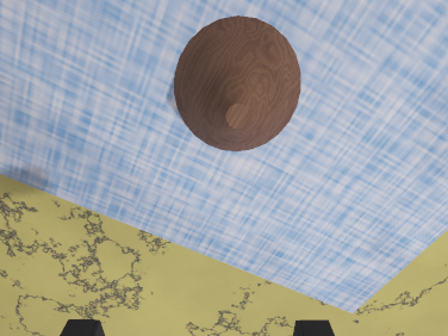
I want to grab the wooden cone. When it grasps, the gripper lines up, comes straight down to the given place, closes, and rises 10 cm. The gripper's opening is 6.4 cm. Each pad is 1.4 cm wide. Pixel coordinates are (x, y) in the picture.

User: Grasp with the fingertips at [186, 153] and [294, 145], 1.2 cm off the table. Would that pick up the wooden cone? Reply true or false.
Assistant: false
